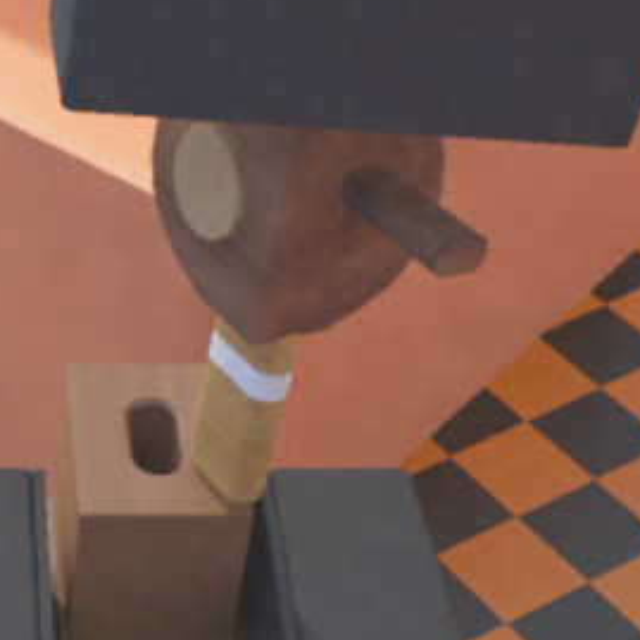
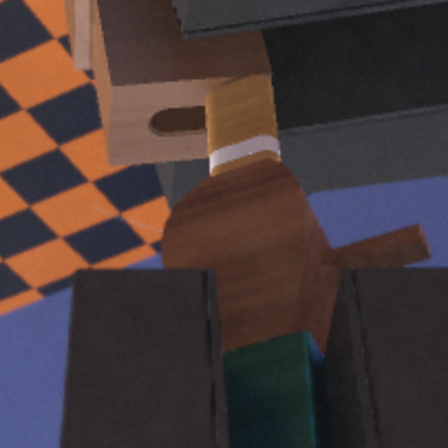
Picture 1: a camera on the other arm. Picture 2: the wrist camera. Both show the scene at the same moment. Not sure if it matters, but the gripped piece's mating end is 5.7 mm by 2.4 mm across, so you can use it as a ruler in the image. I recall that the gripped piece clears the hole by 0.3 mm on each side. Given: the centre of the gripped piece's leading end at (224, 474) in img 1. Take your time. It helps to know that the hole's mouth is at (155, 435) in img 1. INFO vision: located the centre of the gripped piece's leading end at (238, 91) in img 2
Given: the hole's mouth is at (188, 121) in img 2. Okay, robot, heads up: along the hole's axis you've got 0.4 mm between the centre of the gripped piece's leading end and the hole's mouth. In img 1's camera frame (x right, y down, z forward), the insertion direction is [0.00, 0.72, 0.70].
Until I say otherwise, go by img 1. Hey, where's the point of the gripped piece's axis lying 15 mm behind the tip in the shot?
(276, 246)

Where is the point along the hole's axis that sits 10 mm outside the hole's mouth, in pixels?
(172, 301)

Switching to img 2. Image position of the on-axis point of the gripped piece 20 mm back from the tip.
(256, 277)

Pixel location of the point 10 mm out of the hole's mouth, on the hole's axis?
(207, 214)

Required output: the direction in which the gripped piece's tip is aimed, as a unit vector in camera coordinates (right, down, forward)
[-0.01, -0.78, 0.63]

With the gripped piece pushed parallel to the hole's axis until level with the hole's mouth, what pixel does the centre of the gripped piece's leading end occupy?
(237, 87)

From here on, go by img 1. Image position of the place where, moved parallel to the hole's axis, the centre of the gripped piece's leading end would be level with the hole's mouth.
(224, 480)

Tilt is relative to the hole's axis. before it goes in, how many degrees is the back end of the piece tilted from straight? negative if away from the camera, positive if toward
-7.2°

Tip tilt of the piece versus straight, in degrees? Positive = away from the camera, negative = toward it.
-7.2°

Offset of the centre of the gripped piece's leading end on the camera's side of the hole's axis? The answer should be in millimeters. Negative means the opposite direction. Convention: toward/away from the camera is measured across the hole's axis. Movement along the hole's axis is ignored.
3.0

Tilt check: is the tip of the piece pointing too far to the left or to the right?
left

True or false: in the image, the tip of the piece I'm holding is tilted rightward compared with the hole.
False

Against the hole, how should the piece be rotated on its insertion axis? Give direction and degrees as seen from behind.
Clockwise 25.1°

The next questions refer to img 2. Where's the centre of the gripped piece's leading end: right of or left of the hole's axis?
Right

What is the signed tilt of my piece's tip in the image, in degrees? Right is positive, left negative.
5.4°

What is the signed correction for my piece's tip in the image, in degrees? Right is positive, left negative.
-5.4°
